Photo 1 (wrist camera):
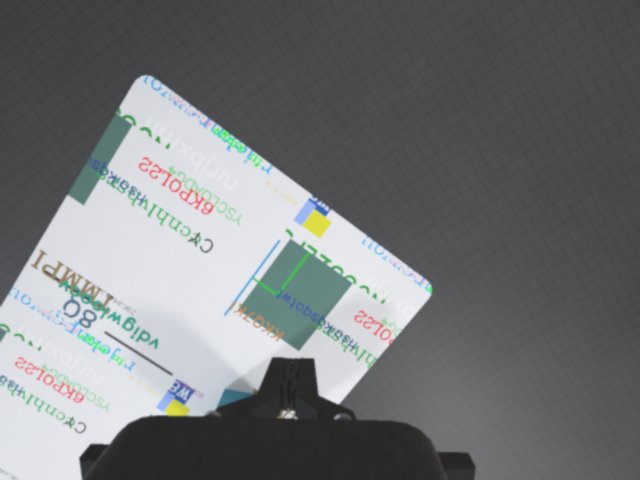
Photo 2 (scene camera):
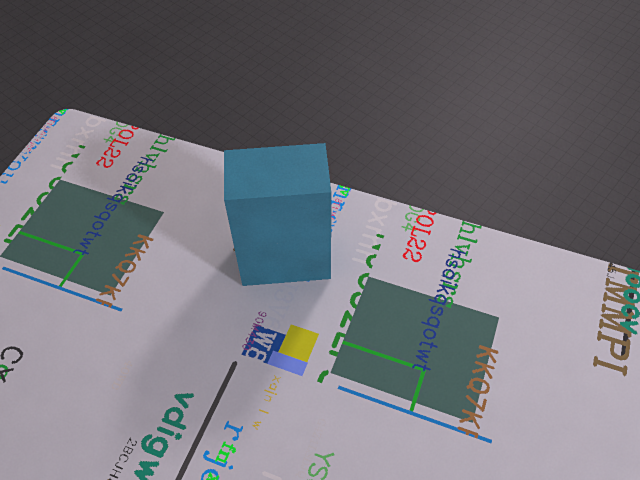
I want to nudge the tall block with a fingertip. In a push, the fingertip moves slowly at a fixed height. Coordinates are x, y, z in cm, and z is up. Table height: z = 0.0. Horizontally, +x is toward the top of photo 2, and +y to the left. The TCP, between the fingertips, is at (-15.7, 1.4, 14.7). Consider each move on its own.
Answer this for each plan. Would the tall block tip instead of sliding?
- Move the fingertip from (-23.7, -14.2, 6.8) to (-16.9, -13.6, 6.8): Yes.
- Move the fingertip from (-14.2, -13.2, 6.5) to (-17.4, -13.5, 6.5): Yes.
